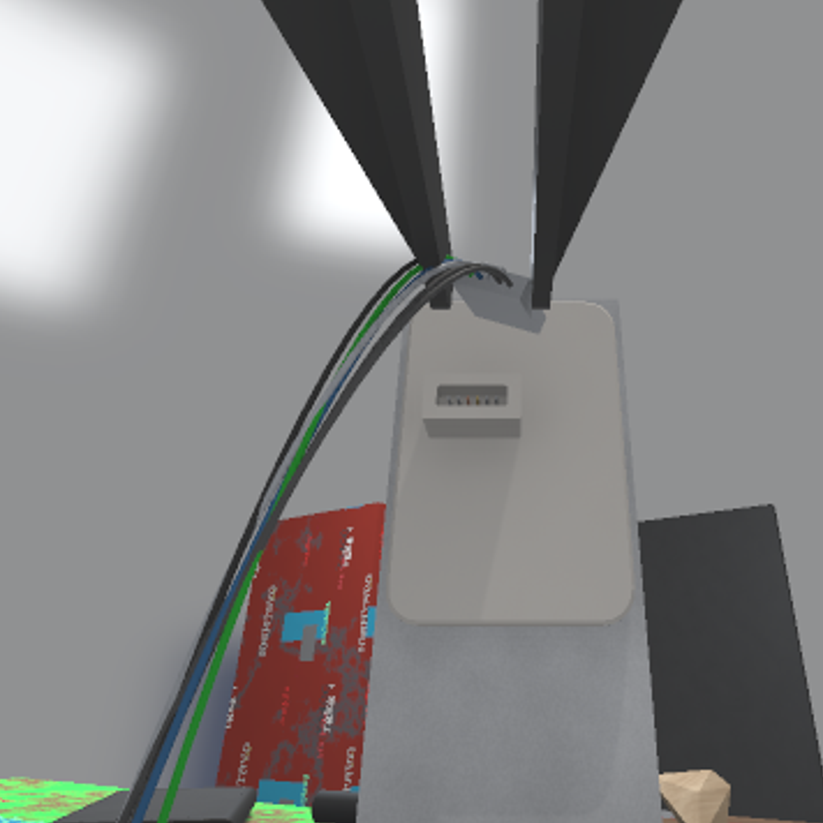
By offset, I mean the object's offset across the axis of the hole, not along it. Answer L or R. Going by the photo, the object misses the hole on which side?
R
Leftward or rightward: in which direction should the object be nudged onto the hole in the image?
Leftward
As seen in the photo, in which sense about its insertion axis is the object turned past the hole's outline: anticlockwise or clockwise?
clockwise
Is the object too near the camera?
No
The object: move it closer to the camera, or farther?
Closer
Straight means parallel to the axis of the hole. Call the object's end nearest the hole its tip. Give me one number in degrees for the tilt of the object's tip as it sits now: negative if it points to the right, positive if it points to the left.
-16°
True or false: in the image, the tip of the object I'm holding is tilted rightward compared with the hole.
True
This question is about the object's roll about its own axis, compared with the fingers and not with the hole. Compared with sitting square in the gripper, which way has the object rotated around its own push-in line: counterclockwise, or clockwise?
It has rotated clockwise, by 24 degrees.
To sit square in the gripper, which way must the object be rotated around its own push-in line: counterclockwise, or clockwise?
It must be rotated counterclockwise, by 24 degrees.
